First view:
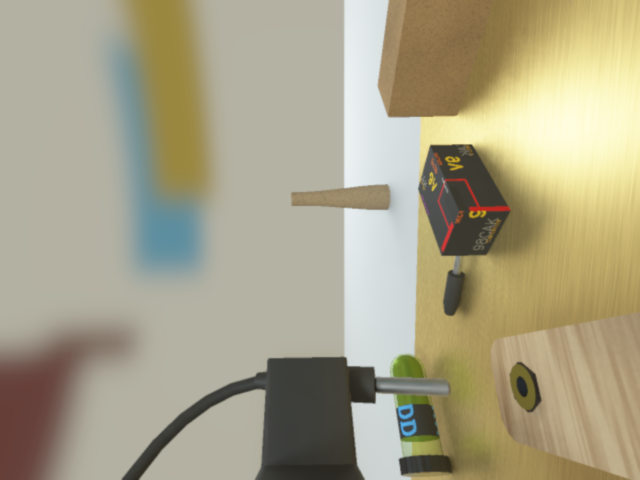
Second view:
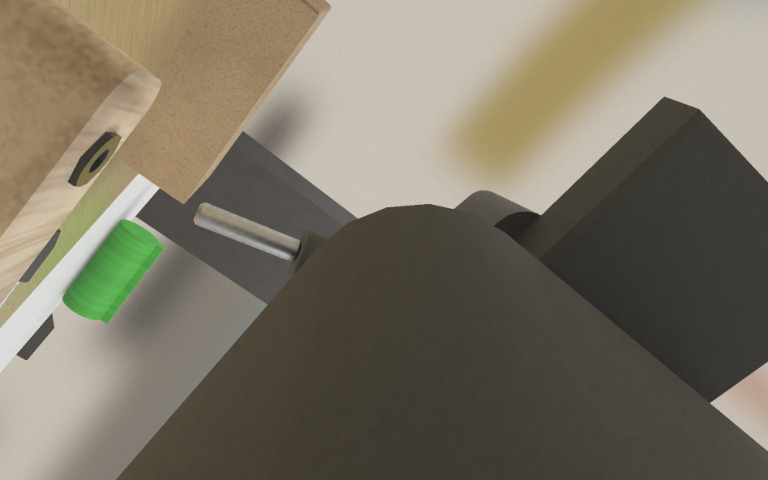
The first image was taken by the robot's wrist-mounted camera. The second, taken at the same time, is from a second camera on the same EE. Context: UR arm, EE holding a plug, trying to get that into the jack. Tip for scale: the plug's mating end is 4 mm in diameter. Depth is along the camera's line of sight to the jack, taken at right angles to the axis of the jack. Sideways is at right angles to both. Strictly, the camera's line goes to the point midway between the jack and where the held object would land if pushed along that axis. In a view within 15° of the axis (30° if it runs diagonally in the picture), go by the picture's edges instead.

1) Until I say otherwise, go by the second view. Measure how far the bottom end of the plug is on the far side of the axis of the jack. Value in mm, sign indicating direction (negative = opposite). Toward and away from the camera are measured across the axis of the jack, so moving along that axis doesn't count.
-0.5
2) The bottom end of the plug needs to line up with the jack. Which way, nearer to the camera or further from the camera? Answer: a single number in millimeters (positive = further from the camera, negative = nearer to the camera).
0.5
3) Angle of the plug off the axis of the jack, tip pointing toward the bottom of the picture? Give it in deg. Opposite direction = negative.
13.7
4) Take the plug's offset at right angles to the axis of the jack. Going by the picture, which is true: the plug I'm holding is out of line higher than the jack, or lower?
higher
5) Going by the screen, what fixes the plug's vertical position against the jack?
Bring it lower
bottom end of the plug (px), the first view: (450, 387)
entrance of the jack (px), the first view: (522, 386)
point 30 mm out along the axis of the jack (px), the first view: (395, 388)
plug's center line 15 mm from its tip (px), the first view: (386, 385)
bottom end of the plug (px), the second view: (196, 211)
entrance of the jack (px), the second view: (98, 161)
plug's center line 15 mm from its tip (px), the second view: (282, 245)
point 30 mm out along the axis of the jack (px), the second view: (258, 270)
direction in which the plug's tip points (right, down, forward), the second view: [-0.88, -0.37, -0.30]
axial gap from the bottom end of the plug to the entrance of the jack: 16.2 mm
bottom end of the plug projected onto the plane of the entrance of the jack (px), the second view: (107, 149)
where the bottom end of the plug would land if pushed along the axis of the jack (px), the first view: (517, 386)
